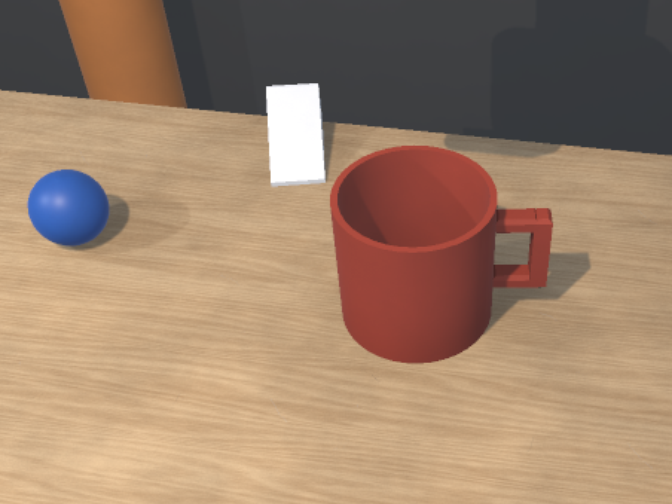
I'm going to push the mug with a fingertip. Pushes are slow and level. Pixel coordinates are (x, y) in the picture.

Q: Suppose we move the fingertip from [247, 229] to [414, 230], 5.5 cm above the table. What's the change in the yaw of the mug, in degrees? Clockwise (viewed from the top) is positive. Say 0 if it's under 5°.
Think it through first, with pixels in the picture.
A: In the picture, it goes mostly right.
The center of mass is at [427, 263]. Projected to the push's height, it's at [426, 230].
The push's line passes through the center of mass.
Pushing right, through the center of mass, slides it with almost no turn.
Answer: 0
